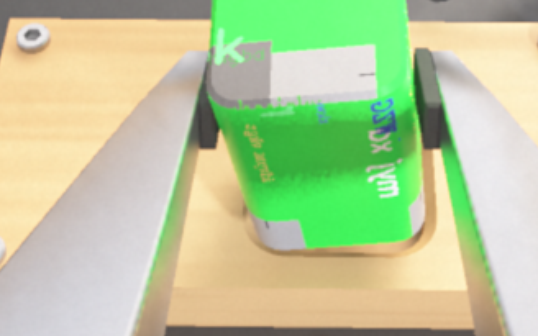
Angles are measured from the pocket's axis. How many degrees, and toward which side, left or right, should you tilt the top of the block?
7.5 degrees, right
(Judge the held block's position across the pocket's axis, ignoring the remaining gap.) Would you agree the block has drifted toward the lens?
Yes
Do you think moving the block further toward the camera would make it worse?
Yes
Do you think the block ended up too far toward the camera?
Yes
